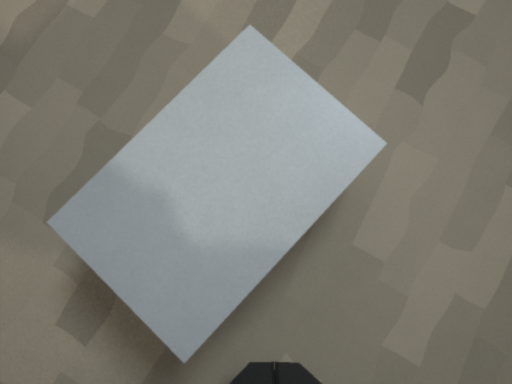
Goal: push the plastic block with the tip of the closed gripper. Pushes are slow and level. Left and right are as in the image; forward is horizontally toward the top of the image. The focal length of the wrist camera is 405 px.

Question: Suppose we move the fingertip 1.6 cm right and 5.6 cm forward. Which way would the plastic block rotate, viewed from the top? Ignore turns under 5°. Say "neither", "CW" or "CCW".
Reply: CCW
